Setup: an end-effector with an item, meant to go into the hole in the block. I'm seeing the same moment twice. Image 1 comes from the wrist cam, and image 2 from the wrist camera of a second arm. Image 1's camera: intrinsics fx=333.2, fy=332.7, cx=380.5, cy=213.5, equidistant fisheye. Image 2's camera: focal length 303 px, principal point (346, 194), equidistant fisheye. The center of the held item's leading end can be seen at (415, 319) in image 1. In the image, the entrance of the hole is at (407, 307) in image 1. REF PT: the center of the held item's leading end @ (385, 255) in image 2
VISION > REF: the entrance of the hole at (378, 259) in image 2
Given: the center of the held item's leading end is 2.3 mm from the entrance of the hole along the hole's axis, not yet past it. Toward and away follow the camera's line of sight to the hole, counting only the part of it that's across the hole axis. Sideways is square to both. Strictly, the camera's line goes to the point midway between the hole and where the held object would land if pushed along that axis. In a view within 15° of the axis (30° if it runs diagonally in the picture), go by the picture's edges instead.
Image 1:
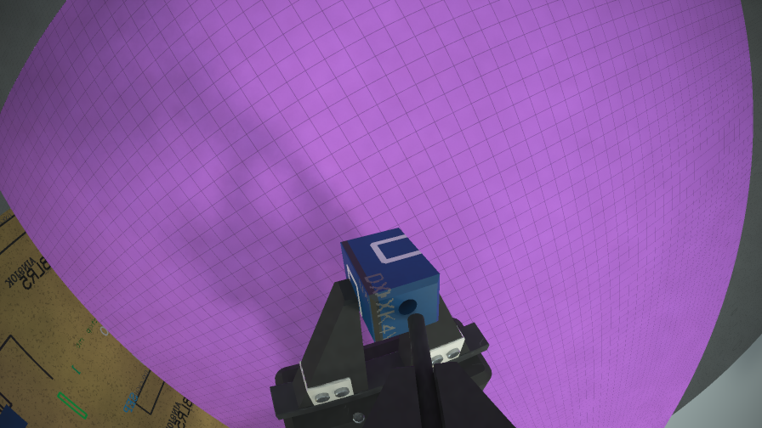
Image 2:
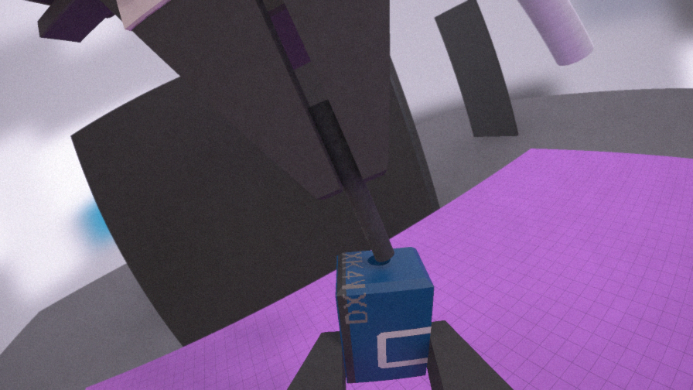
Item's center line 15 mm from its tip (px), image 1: (423, 368)
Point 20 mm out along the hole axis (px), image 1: (447, 366)
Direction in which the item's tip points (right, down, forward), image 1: [-0.03, -0.46, 0.89]
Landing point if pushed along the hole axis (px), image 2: (385, 265)
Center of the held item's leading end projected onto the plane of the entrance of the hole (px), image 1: (411, 313)
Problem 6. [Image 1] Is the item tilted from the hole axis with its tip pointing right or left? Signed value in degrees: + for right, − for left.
+17.4
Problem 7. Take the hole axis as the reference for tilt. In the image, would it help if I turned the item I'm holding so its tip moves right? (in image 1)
No
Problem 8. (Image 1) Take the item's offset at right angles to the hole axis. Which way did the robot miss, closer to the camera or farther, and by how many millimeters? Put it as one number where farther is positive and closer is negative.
+2.8 mm
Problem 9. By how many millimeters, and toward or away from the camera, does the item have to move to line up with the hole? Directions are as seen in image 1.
2.8 mm toward the camera.
